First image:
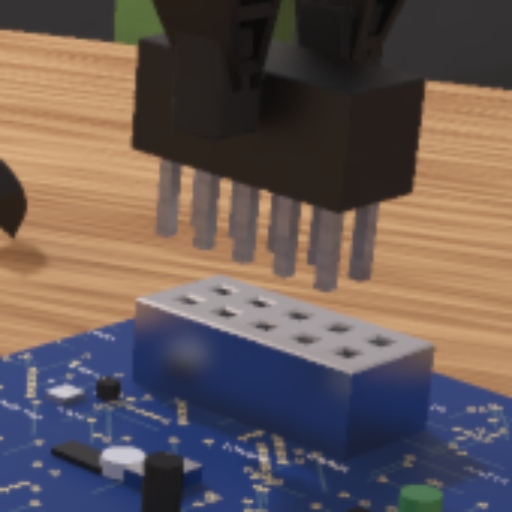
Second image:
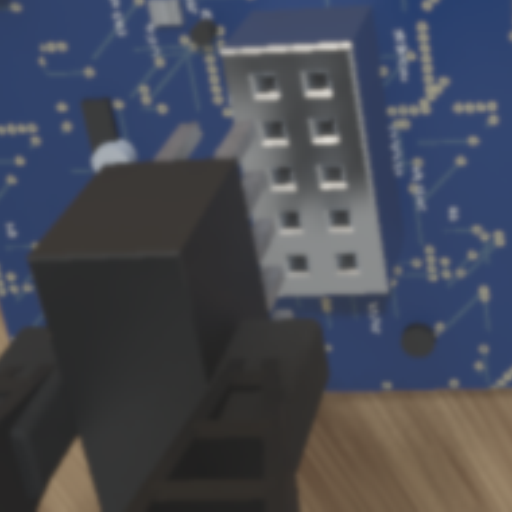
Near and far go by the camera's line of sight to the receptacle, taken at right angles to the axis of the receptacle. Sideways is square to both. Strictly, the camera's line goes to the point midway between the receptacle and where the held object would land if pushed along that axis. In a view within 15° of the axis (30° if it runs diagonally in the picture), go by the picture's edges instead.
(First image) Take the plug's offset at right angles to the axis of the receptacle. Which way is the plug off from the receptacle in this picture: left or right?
left

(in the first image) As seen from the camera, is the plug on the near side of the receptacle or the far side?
near
